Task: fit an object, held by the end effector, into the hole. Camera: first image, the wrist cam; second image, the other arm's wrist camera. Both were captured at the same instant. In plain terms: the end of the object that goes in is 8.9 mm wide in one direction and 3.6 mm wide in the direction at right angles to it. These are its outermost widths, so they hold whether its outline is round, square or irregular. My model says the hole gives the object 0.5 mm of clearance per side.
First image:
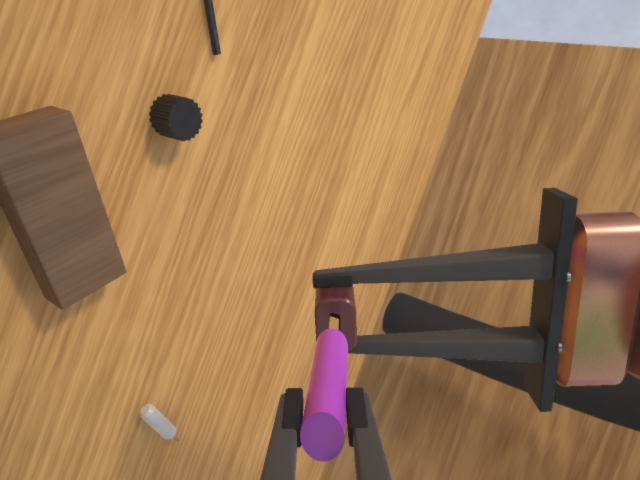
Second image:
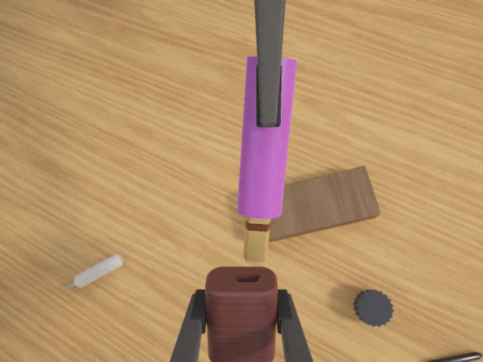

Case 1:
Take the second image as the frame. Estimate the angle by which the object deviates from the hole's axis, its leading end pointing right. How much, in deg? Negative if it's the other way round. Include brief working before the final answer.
Leading end at (255, 259)
30 mm back along its center line: (261, 181)
If it were straight, that would be at (256, 182)
The difference has a component of 5.5 px right
At about 2.94 px/mm, that's 5.5 / 2.94 = 1.9 mm
Its back end leans asin(1.9 / 30) = 4° that way, so its leading end points left
So: -4
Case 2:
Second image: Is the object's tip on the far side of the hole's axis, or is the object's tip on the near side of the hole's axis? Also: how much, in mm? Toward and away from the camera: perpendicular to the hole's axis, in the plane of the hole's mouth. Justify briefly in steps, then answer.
The second image: leading end at (255, 259), hole at (247, 278)
The first image: leading end at (334, 326), hole at (335, 322)
Let g be the gap along the axis, d the offset away from the second image's camera, and s the offset to the right in the second image
s ≈ 2.8 mm
In the second image it looks 6.7 mm out along the axis: 0.82 g + 0.58 d - 0.01 s = 6.7
In the first image it looks -0.4 mm across the axis (right is positive): -1.0 d + 0.02 s = -0.4
Solving: g = 7.9 mm, d = 0.5 mm
So: Far side, 0.5 mm
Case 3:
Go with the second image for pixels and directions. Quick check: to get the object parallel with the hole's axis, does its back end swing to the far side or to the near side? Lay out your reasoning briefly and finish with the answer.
If it were straight, the object would be seen about 58° from end-on
It's seen about 61° from end-on
Its back end leans 61 - 58 = 3° to the far side, so its leading end points to the near side
So: Near side
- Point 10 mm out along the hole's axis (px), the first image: (335, 334)
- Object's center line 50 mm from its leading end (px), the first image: (326, 395)
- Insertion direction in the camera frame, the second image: [0.00, 0.94, 0.34]
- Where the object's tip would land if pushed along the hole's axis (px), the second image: (254, 277)
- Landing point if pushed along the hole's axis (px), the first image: (334, 317)
